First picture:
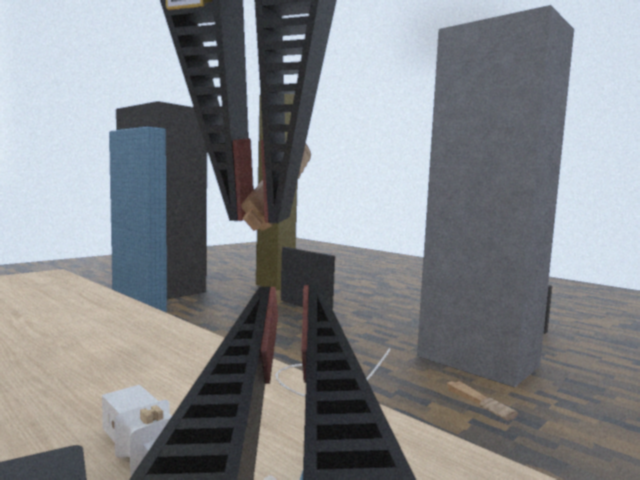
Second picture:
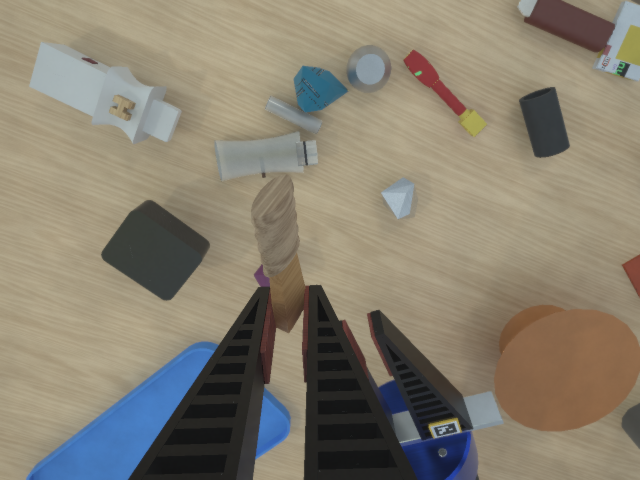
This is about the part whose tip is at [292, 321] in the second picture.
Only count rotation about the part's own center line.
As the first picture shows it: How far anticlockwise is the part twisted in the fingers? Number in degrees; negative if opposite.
29
